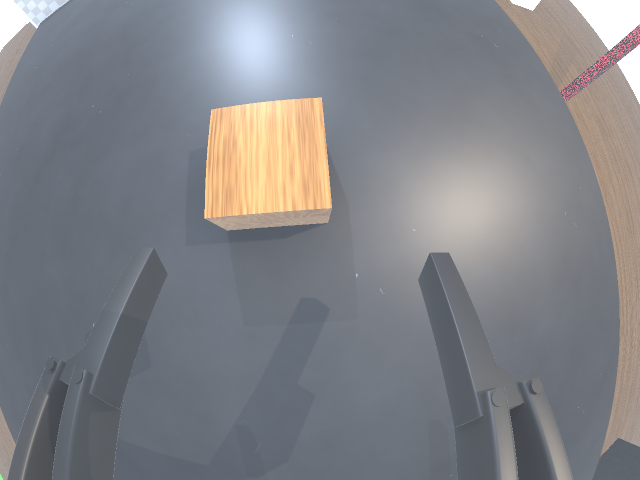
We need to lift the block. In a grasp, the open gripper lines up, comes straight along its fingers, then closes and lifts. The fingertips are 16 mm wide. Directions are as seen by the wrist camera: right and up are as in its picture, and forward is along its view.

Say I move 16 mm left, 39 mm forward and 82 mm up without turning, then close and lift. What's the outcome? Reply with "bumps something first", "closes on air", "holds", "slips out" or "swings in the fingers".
holds
